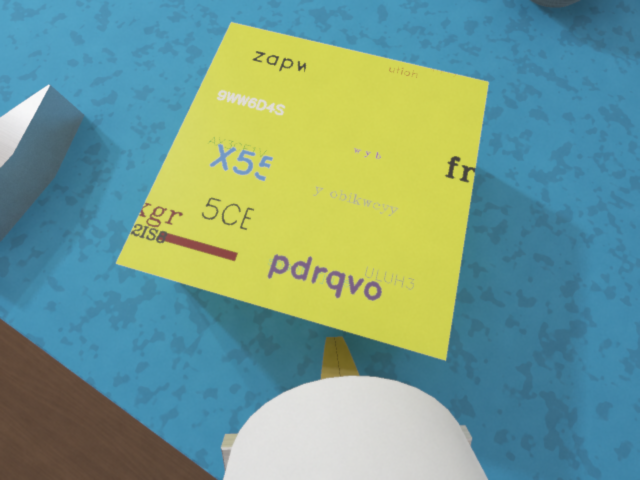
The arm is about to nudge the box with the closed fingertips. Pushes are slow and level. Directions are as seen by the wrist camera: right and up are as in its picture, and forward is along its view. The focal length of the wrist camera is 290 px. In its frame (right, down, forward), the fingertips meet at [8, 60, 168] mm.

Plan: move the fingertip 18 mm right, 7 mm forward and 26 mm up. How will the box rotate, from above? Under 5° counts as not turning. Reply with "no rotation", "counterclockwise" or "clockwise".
counterclockwise

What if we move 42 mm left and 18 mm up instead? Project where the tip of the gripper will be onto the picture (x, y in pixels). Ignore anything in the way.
[262, 311]

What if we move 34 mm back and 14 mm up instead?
[337, 337]
